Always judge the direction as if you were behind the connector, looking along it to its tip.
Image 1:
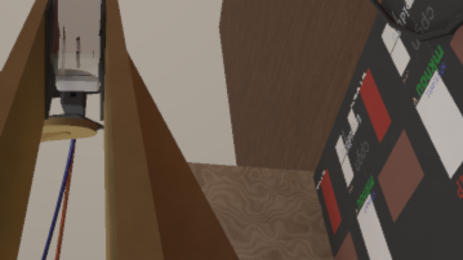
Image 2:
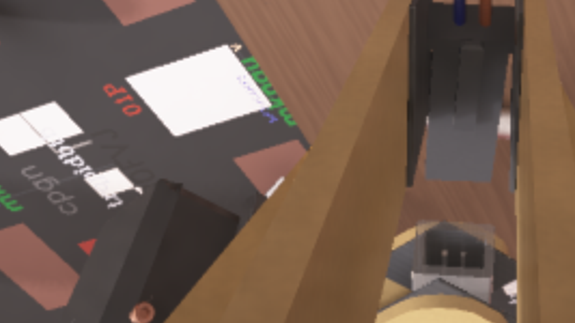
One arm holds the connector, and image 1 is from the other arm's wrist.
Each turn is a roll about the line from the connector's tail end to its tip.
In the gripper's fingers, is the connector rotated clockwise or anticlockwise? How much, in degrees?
Anticlockwise, 3°
